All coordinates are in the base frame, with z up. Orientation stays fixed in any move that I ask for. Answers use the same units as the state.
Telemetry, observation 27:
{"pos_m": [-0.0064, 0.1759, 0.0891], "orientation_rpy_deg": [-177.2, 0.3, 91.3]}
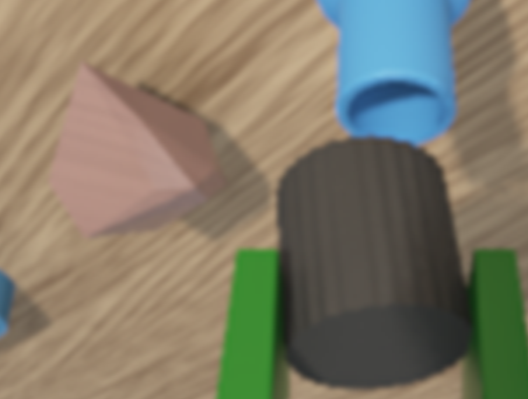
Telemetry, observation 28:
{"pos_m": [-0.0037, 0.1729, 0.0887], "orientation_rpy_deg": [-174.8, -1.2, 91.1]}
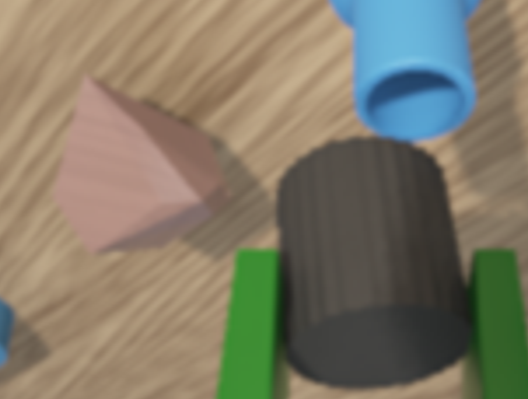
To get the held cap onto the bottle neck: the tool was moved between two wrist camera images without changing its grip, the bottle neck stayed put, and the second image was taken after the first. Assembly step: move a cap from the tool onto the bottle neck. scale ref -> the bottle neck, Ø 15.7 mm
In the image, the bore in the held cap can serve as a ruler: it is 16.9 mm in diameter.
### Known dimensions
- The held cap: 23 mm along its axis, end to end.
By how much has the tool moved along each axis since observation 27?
[0.0027, -0.0030, -0.0004]

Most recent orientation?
[-174.8, -1.2, 91.1]

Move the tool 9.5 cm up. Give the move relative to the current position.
[0.0000, 0.0000, 0.0950]
